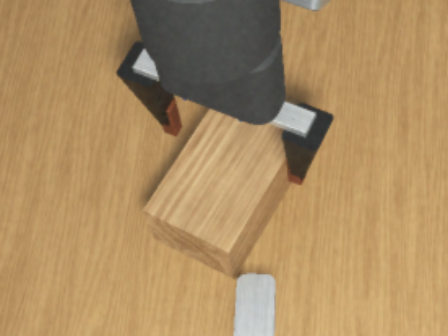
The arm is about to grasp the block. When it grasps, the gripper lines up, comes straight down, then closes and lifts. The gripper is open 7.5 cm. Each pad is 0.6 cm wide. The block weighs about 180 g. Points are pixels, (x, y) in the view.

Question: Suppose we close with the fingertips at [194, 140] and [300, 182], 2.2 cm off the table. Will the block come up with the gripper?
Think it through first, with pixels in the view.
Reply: Way in: clear.
The fingers overlap it by 2.3 cm from their tips.
Width at the pads: 5.9 cm
Once gripped, the pads press on it about 5° from head-on.
Weight: about 180 g
Center of mass: [234, 173], 1.1 cm horizontally from the middle of where it's gripped
The pads can hold that.
Answer: Yes
